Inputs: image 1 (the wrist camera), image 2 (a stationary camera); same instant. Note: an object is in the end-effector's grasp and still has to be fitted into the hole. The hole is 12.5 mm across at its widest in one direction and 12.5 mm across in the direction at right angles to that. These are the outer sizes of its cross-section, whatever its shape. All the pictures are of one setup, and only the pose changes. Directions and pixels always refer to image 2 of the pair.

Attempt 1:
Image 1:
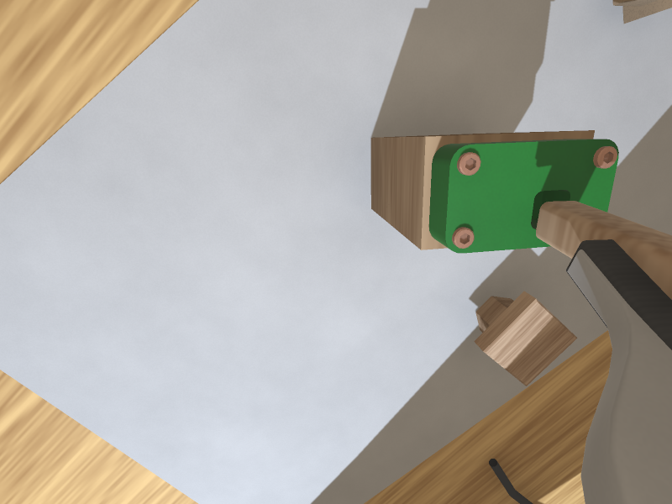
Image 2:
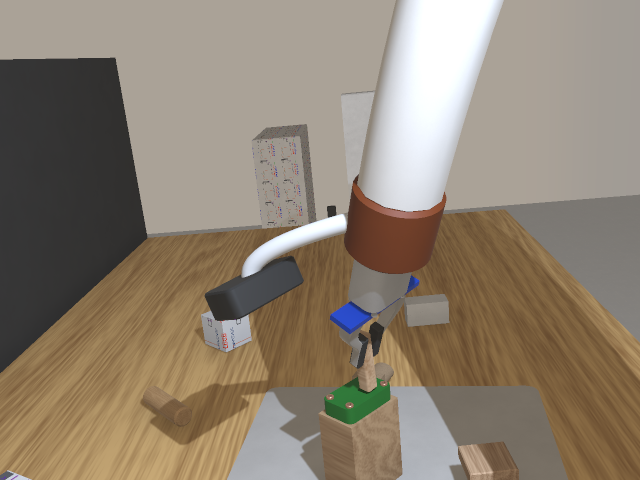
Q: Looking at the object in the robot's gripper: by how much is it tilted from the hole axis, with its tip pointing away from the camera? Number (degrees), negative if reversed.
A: 8

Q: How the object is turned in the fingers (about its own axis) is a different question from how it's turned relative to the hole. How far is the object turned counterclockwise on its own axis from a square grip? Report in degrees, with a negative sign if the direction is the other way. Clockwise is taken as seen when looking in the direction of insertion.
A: 0

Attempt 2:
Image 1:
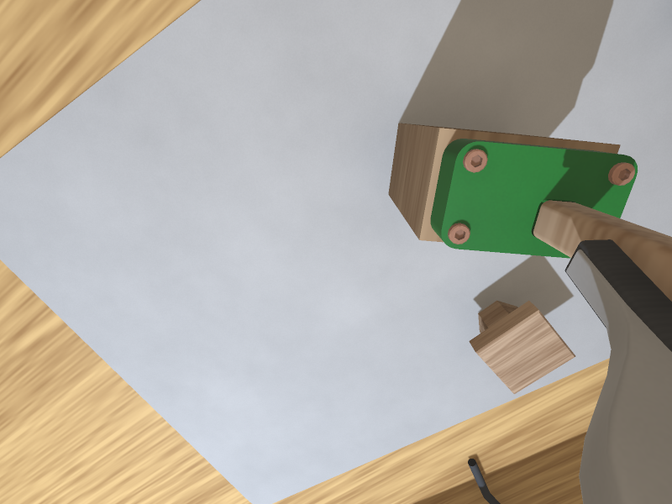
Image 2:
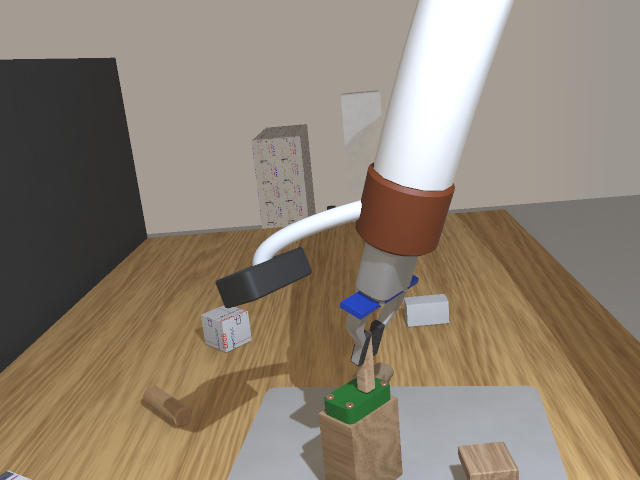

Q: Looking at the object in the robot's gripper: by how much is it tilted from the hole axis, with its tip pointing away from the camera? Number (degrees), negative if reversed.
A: -1

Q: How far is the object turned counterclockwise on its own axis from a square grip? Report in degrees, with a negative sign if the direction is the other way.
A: -7

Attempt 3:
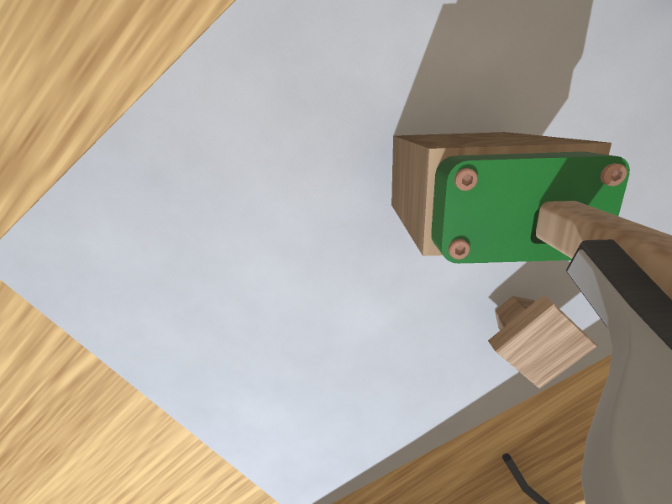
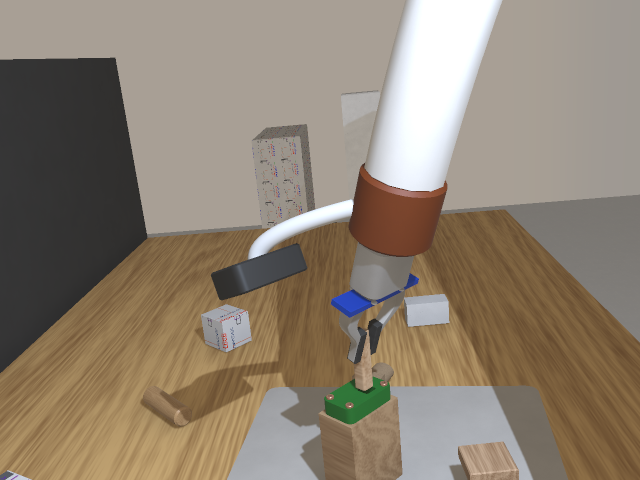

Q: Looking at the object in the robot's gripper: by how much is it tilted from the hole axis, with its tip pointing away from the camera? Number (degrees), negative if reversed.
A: 0

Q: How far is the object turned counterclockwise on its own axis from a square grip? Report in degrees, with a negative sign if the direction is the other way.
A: 0

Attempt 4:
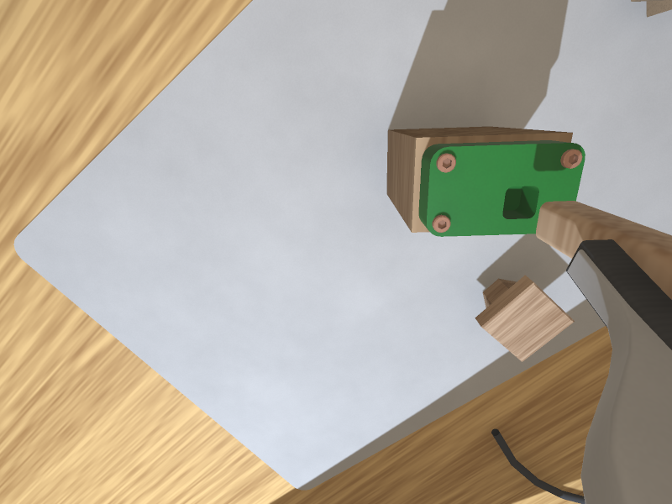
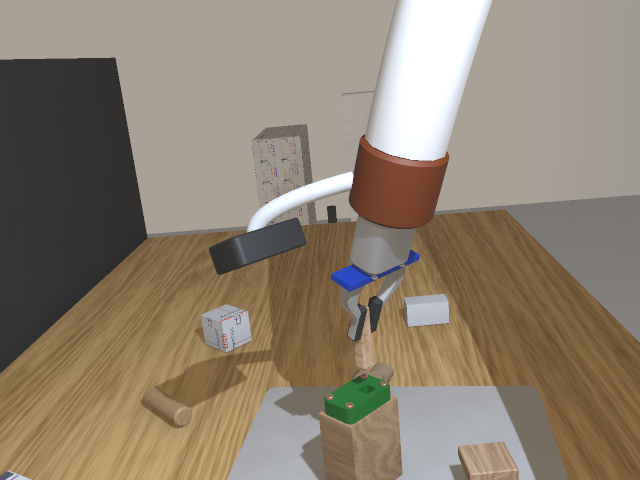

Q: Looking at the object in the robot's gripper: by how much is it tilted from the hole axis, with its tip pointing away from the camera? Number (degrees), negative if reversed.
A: 0

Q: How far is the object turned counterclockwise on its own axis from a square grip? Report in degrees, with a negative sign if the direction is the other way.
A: 0

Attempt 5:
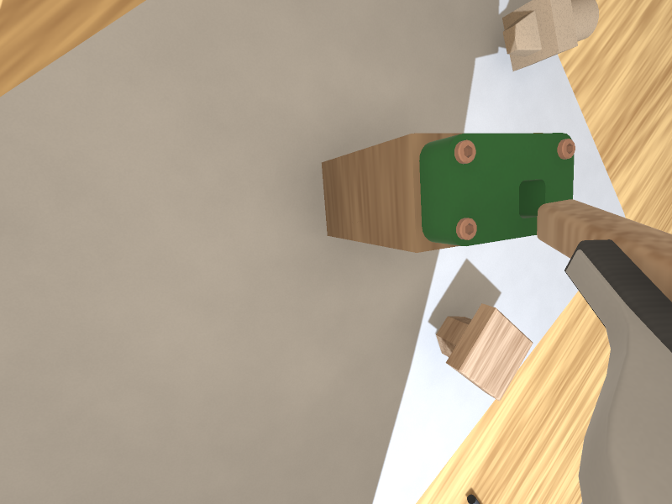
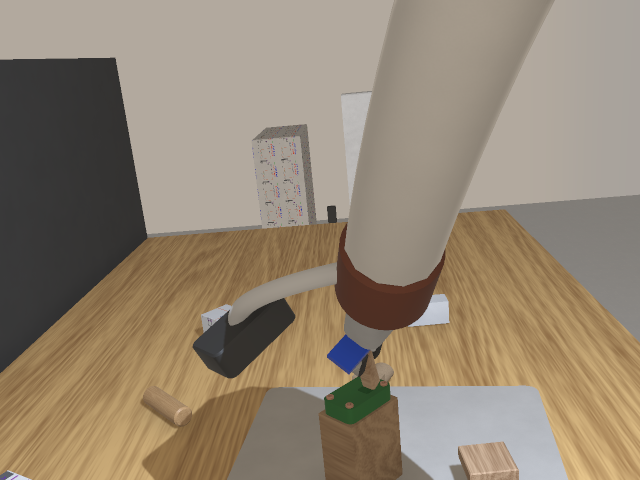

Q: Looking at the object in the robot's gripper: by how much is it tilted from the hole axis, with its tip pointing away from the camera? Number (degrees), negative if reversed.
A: 26

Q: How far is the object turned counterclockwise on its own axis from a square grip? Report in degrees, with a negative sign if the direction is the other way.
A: 8
